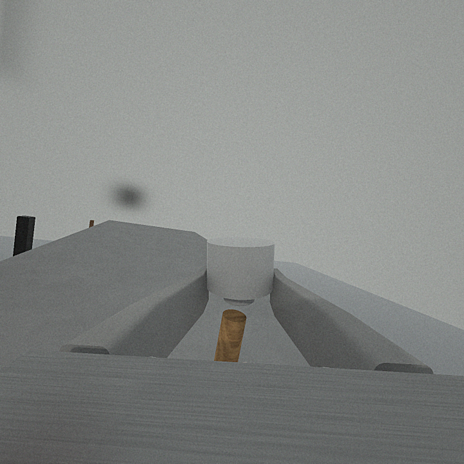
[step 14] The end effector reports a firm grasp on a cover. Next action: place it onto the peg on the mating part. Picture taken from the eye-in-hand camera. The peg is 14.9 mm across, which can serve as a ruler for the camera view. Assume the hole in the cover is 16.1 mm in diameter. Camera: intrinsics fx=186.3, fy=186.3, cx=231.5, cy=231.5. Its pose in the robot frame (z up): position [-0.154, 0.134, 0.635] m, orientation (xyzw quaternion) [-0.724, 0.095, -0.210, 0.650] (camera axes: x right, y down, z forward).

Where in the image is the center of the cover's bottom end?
(239, 298)
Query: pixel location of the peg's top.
(234, 315)
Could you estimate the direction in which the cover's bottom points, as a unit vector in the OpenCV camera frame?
[-0.02, 1.00, 0.09]
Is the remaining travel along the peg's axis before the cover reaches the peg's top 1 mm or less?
No
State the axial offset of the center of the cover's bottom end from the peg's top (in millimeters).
9.8 mm
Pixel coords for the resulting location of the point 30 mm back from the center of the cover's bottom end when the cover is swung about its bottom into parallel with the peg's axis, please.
(247, 252)
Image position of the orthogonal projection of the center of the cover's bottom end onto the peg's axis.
(237, 300)
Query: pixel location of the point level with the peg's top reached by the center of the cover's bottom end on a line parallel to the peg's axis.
(236, 313)
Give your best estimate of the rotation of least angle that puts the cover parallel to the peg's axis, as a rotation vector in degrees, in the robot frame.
[2, 9, 0]
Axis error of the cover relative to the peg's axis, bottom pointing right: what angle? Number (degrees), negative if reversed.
8.8
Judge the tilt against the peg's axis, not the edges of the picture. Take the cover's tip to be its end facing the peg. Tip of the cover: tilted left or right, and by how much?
Right by 8.8°
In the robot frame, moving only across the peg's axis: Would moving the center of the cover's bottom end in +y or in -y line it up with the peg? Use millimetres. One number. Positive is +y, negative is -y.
-1.9
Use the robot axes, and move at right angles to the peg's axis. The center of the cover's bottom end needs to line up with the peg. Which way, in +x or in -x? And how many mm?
-x, 2.1 mm
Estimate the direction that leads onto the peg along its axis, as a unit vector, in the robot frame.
[0.00, 0.00, -1.00]
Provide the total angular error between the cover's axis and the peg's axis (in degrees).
9.2°
